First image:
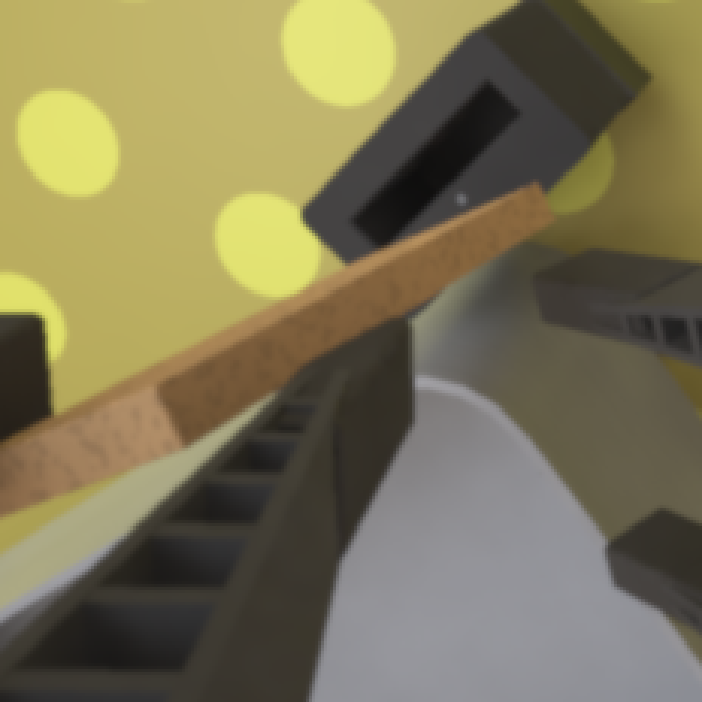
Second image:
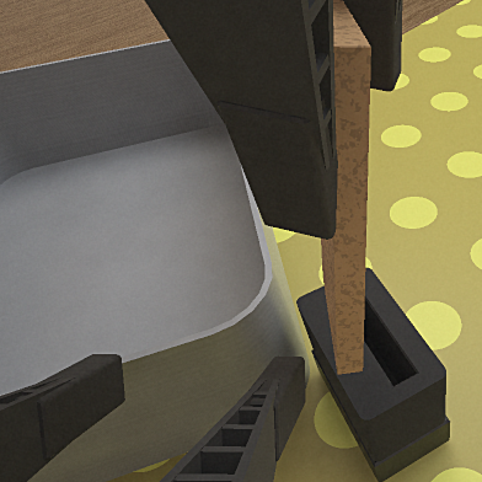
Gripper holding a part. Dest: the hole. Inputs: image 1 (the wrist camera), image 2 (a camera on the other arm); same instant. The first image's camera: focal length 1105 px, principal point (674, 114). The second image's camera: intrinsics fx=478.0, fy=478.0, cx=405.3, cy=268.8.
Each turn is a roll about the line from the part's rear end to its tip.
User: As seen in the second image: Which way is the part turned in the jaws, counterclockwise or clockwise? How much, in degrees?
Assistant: Counterclockwise, 27°
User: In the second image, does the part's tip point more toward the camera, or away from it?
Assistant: Away
